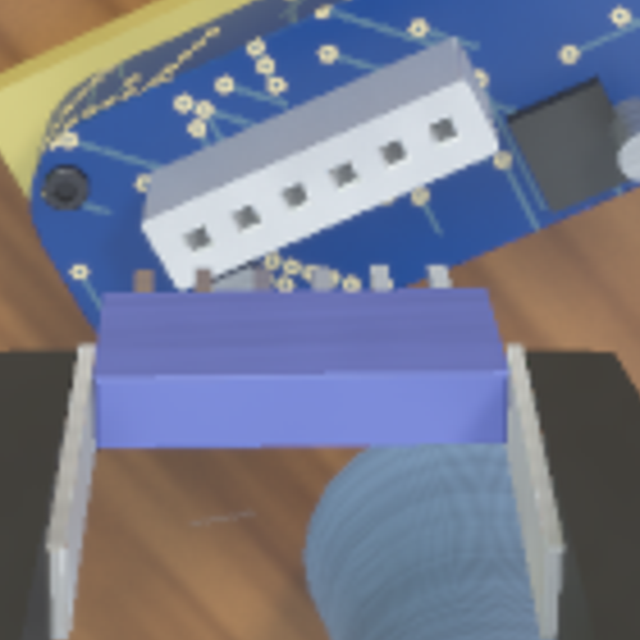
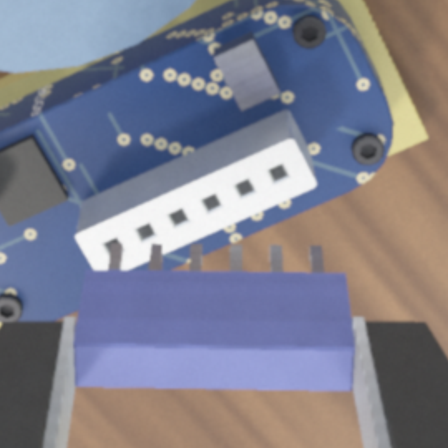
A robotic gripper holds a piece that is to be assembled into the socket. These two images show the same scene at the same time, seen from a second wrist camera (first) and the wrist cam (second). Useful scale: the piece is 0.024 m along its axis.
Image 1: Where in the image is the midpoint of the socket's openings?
(319,187)
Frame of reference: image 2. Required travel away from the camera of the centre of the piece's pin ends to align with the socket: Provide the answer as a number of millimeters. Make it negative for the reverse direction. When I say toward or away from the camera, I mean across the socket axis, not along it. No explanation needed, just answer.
1.5
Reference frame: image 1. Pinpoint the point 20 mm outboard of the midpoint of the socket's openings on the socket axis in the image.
(324,298)
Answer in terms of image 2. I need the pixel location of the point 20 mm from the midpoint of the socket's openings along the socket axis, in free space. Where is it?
(194,285)
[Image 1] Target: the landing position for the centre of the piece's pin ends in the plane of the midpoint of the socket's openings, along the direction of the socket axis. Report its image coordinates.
(290,201)
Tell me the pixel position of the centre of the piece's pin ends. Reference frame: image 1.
(291,275)
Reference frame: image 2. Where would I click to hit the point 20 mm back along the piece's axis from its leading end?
(214,346)
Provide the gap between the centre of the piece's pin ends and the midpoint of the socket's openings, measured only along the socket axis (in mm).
13.6 mm
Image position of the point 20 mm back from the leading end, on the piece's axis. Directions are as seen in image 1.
(300,386)
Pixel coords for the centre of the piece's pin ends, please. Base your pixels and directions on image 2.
(216,249)
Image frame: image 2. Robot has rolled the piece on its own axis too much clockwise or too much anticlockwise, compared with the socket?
clockwise
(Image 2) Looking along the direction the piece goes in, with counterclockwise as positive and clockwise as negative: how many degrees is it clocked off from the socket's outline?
-26°
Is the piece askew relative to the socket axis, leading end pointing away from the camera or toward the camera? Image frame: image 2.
toward
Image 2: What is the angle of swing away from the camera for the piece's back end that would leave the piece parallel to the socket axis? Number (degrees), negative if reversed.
-5
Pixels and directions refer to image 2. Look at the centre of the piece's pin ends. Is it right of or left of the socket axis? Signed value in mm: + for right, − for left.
2.8
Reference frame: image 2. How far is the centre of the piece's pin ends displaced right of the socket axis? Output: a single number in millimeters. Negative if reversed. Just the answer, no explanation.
2.8
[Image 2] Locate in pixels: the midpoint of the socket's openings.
(195,210)
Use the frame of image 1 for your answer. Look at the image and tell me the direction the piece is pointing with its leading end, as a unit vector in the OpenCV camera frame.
[-0.03, -0.26, 0.97]
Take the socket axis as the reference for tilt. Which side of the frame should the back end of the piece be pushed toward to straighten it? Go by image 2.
Right
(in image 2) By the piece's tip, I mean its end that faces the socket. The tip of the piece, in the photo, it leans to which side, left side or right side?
right
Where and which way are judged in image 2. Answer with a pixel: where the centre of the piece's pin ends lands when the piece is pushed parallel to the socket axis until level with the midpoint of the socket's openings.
(214,200)
